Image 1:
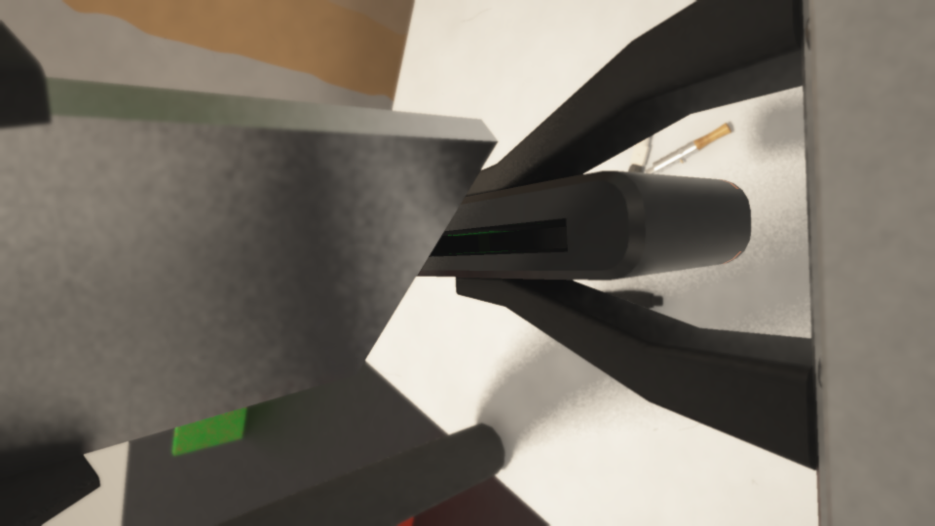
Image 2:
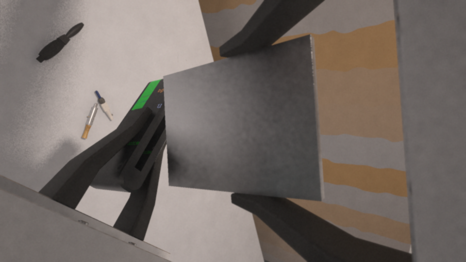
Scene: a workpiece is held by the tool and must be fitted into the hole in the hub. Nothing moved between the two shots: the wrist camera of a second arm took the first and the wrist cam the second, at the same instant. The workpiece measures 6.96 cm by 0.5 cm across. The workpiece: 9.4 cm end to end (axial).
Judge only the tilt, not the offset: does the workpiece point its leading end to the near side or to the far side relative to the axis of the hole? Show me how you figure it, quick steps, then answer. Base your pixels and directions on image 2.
Leading end at [168, 130]
50 mm back along its center line: [232, 124]
If it were straight, that would be at [236, 125]
The difference has a component of 3.1 px to the near side
At about 0.95 px/mm, that's 3.1 / 0.95 = 3.3 mm
Its rear end leans asin(3.3 / 50) = 4° that way, so its leading end points to the far side
Final answer: Far side

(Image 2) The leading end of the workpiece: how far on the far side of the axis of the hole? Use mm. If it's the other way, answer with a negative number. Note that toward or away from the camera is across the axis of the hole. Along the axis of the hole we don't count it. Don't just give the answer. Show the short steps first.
Image 2: leading end at [168, 130], hole at [161, 126]
Image 1: leading end at [405, 275], hole at [448, 243]
Let g be the gap along the axis, d the offset away from image 2's camera, and s the offset downward in image 2
s ≈ 3.2 mm
In image 2 it looks 3.9 mm out along the axis: 0.68 g + 0.73 d - 0.01 s = 3.9
In image 1 it looks 5.8 mm across the axis (down is positive): -0.73 d - 0.68 s = 5.8
Solving: g = 17.5 mm, d = -10.9 mm
Final answer: -10.9

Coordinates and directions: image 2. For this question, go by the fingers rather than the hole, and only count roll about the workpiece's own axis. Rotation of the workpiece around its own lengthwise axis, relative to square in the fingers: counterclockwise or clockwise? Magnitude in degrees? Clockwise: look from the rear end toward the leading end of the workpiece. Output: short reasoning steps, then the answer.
Across its leading end, its midline runs from [166, 76] to [171, 185]
Square in the fingers, that would run from [164, 76] to [173, 184]
So it's rolled about 2° clockwise
Final answer: Clockwise, 2°

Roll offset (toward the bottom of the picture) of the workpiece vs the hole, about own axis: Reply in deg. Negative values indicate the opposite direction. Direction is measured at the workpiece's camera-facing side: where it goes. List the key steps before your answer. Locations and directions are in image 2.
Across its leading end, its midline runs from [166, 76] to [171, 185]
Matched to the hole, that would run from [190, 92] to [141, 179]
So it's rolled about 39° toward the bottom of the picture
Final answer: 39

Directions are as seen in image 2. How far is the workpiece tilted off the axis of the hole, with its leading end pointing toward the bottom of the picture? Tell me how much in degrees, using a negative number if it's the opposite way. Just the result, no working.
0
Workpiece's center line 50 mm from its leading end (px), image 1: [72, 329]
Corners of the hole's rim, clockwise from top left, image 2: [179, 89], [183, 94], [140, 171], [134, 167]
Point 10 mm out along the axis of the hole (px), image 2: [172, 125]
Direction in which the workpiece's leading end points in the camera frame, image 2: [-0.82, 0.06, 0.56]
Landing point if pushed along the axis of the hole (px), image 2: [150, 132]
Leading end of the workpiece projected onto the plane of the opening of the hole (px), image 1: [476, 269]

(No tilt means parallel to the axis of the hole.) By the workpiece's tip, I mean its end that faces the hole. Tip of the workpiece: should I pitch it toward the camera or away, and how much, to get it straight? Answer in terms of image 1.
Toward, 2°

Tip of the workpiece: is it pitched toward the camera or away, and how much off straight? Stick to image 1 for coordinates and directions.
Away, 2°
